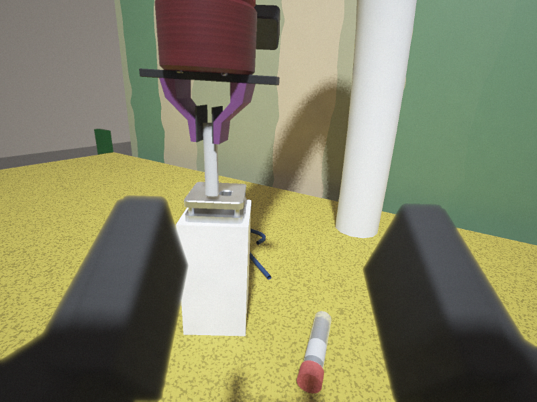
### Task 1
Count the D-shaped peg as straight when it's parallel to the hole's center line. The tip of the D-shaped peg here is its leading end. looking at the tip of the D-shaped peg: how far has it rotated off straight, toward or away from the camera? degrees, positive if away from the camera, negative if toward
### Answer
-7°
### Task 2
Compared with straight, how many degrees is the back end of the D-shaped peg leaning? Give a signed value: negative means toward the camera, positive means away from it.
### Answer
+7°
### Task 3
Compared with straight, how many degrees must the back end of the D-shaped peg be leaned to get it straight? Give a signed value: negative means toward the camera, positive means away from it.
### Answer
-7°
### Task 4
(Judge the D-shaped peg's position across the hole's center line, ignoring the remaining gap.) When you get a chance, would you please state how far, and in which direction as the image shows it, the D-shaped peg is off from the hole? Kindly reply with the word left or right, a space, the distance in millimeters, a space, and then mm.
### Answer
left 11.4 mm
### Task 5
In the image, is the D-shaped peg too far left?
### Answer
Yes
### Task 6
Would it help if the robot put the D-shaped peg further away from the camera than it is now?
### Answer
Yes
